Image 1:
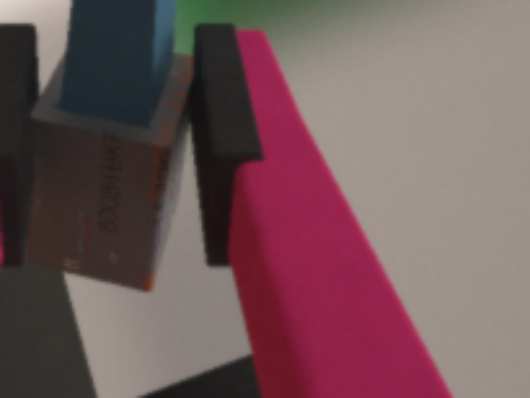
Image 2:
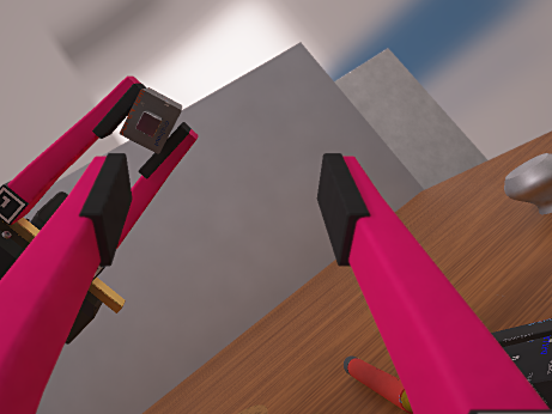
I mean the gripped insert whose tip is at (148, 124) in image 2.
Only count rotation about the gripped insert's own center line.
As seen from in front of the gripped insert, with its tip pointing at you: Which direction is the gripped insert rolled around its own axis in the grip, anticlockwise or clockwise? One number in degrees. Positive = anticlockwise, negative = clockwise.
+14
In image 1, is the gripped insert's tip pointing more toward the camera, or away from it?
away
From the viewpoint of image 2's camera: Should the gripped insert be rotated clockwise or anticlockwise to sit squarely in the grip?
clockwise
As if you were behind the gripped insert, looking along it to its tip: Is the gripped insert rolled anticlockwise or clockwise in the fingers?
clockwise
